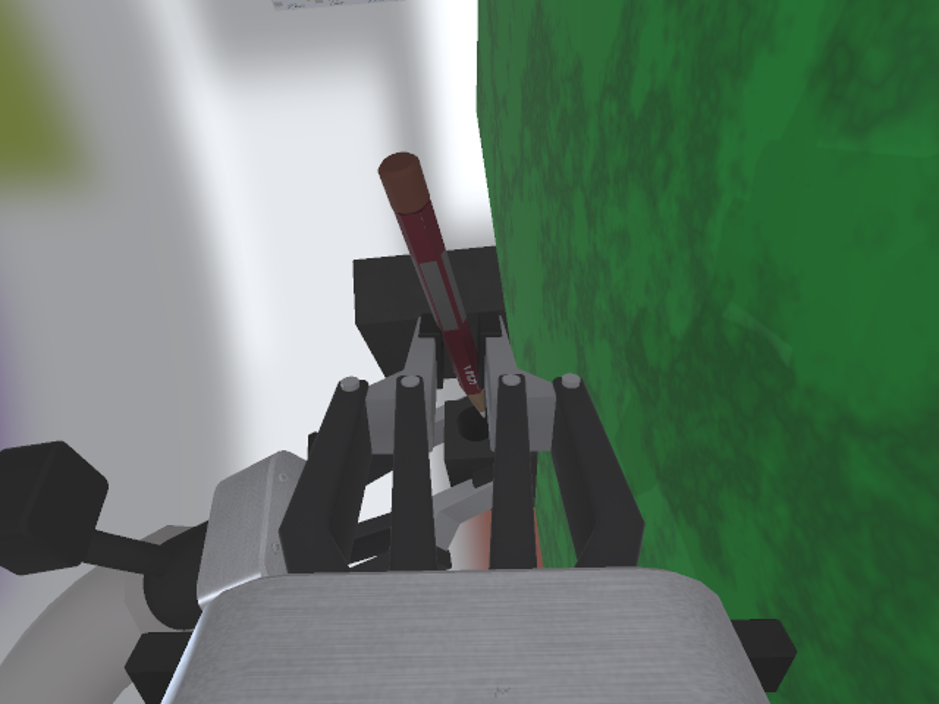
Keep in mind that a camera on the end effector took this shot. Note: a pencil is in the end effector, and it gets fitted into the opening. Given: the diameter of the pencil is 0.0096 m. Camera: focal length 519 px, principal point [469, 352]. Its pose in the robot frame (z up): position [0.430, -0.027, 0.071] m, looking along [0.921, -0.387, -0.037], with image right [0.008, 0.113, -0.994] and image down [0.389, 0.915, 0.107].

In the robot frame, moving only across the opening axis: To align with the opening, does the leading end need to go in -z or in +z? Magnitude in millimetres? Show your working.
Move right ≈ -3.4 mm, along [-0.04, 0.01, -1.00]
Move away from the camera ≈ 3.7 mm, along [0.26, -0.97, -0.02]
z: -3.4 × -1.0 + 3.7 × -0.02 = 3.3 mm
Answer: +z, 3.3 mm
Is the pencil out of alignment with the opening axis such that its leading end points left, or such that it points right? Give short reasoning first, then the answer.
Leading end at [484, 416]
50 mm back along its center line: [456, 337]
If it were straight, that would be at [475, 335]
The difference has a component of 18.9 px left
At about 3.18 px/mm, that's 18.9 / 3.18 = 5.9 mm
Its tail end leans asin(5.9 / 50) = 7° that way, so its leading end points right
Answer: Right
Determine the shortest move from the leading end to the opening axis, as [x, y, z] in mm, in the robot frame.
[1.1, -3.6, 3.3]
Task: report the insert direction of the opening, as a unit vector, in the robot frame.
[0.96, 0.26, -0.04]
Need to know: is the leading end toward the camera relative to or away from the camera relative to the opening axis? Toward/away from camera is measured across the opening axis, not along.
Toward
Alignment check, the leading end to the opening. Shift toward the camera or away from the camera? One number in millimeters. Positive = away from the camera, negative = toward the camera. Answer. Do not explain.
3.7
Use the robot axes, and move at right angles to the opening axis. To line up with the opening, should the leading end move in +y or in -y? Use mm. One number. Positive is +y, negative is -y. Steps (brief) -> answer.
Move right ≈ -3.4 mm, along [-0.04, 0.01, -1.00]
Move away from the camera ≈ 3.7 mm, along [0.26, -0.97, -0.02]
y: -3.4 × 0.01 + 3.7 × -0.97 = -3.6 mm
Answer: -3.6
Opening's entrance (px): [476, 423]
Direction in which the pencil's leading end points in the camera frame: [0.19, 0.60, 0.78]
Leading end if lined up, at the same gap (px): [474, 409]
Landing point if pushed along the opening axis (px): [485, 430]
